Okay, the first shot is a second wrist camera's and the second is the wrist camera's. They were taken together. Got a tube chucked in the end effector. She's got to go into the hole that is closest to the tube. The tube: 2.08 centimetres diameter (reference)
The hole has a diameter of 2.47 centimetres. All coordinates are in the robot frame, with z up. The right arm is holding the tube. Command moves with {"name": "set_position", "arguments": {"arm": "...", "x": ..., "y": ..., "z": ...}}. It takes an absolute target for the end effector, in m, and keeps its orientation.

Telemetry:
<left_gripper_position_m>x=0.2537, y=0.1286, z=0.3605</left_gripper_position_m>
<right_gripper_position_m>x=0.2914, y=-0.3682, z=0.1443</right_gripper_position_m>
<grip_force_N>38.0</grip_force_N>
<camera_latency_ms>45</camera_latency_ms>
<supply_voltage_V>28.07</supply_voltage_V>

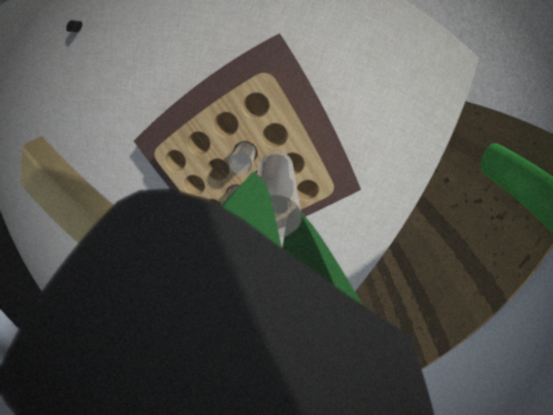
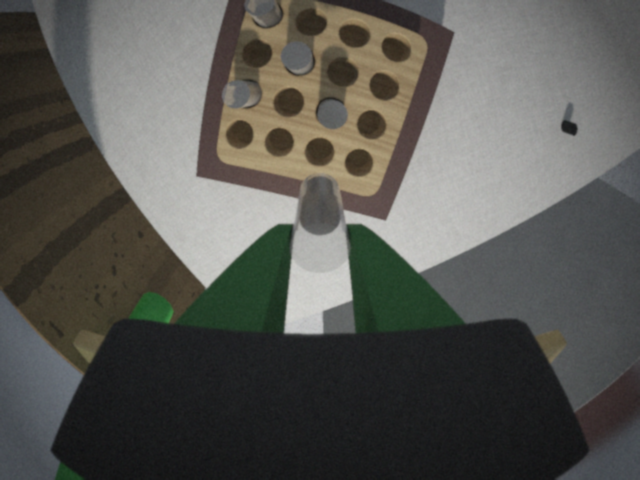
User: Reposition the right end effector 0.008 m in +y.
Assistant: {"name": "set_position", "arguments": {"arm": "right", "x": 0.2914, "y": -0.3602, "z": 0.1443}}
